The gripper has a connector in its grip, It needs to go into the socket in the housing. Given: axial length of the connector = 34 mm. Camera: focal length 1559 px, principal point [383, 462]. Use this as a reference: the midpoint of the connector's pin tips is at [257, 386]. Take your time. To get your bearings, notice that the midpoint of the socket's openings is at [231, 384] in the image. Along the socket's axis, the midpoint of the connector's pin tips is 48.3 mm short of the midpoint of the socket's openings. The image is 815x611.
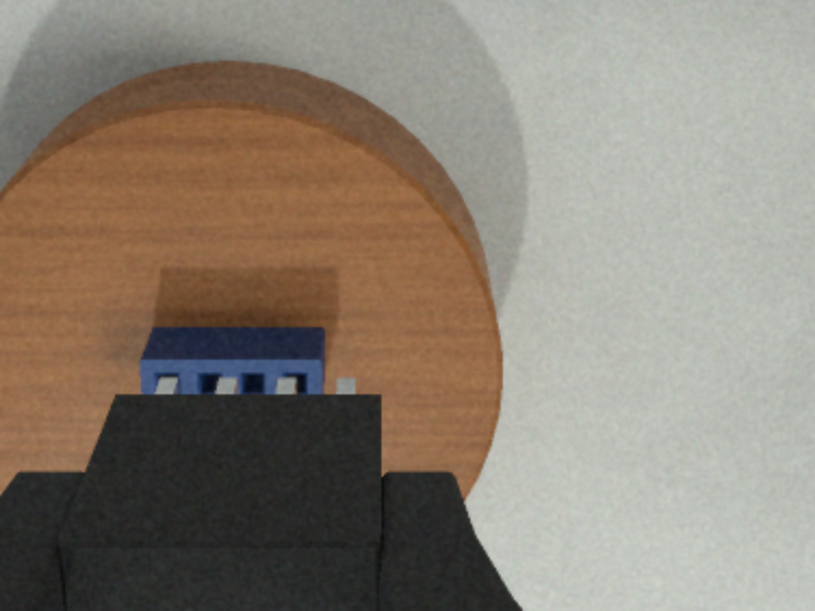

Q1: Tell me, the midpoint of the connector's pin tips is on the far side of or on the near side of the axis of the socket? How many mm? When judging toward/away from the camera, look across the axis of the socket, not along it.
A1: 21.3 mm to the near side

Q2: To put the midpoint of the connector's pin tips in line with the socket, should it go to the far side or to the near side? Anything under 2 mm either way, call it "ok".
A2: far side

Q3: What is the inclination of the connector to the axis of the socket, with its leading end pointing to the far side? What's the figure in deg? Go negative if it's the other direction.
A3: 0.0

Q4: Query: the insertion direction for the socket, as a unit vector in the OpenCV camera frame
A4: [0.00, -0.43, 0.90]

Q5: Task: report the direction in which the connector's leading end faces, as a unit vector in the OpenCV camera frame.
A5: [0.00, -0.43, 0.90]

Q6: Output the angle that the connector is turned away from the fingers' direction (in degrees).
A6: 0.4

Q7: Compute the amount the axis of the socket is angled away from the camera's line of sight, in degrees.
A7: 23.4

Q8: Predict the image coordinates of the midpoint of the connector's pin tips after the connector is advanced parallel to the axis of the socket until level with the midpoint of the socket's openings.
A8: [288, 221]

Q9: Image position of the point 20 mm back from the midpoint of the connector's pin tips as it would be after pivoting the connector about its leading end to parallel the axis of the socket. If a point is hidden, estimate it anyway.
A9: [238, 490]

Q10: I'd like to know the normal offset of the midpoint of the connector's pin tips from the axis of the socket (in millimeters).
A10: 21.4
